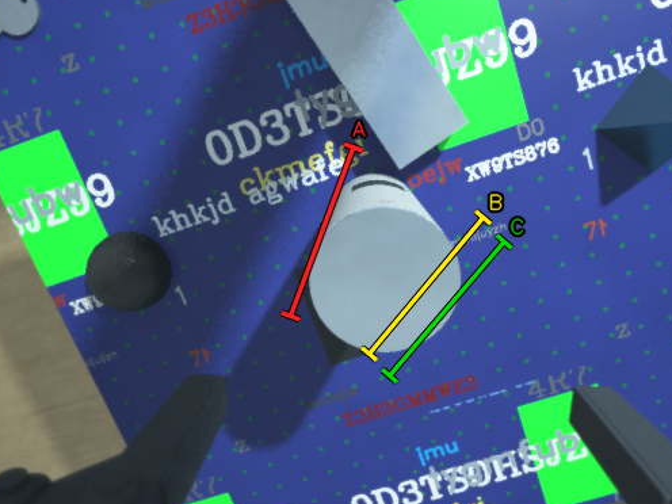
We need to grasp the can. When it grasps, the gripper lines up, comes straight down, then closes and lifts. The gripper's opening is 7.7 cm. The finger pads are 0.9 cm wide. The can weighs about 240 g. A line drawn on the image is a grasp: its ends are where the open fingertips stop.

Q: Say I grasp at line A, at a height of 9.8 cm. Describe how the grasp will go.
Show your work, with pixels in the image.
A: Open fingertips: [290, 316] and [353, 147]
Way in: clear.
The fingers overlap it by 3.6 cm from their tips.
They meet a corner or a slope.
That's too steep for friction to hold.
Answer: It slips out as the fingers close.
